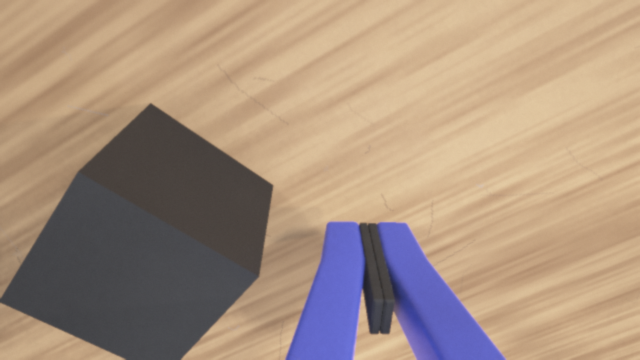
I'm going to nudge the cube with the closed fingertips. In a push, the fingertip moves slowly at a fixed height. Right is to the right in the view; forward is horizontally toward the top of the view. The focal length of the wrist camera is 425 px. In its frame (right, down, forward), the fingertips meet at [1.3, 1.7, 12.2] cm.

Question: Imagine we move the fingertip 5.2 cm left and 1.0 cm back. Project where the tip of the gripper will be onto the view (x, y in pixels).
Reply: [189, 266]

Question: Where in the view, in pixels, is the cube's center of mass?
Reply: [157, 234]

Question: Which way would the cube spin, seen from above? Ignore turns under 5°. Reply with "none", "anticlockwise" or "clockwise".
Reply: clockwise

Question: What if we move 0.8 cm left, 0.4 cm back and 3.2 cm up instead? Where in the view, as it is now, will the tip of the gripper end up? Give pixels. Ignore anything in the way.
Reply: [345, 337]
